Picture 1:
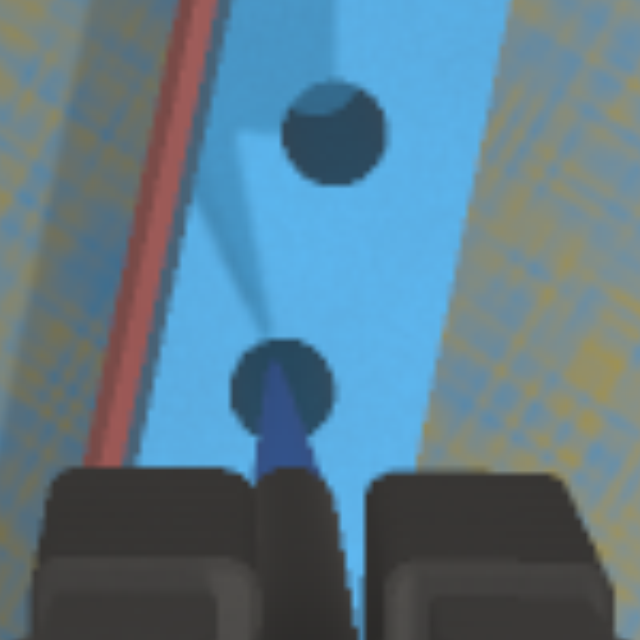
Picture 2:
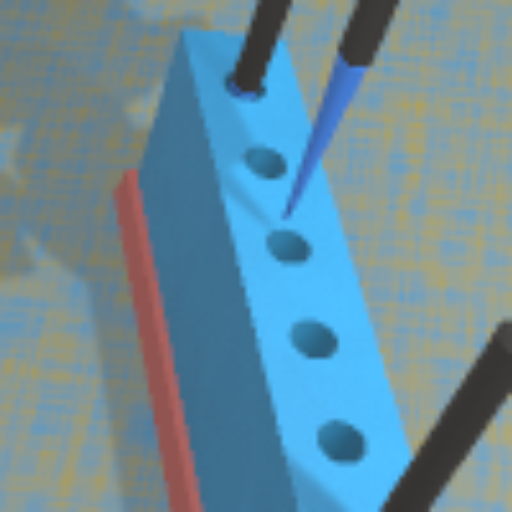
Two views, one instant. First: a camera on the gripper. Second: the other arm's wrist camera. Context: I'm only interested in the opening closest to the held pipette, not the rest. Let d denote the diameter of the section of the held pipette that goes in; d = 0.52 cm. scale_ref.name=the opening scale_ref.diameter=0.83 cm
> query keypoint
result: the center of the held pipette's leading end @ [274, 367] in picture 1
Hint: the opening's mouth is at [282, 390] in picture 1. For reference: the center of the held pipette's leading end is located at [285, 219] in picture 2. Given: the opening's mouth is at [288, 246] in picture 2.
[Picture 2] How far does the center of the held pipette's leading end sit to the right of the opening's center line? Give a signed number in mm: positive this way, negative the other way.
-2.4
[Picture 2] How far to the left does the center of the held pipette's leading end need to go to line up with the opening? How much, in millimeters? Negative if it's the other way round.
-2.4
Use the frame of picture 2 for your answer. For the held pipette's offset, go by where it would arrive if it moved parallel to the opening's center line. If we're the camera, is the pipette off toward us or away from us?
away from us
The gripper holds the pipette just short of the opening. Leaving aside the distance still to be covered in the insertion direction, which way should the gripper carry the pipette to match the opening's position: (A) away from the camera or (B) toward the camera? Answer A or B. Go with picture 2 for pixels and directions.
B
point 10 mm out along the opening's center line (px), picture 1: [286, 425]
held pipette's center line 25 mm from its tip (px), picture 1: [284, 460]
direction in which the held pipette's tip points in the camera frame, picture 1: [0.00, 0.00, 1.00]
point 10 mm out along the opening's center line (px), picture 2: [306, 206]
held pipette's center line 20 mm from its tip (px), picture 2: [321, 133]
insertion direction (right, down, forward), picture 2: [-0.28, 0.61, 0.74]
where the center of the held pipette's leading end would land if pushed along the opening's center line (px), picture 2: [278, 235]
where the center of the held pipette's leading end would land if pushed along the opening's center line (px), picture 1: [272, 354]
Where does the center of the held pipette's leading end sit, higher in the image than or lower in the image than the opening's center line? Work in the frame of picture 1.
higher
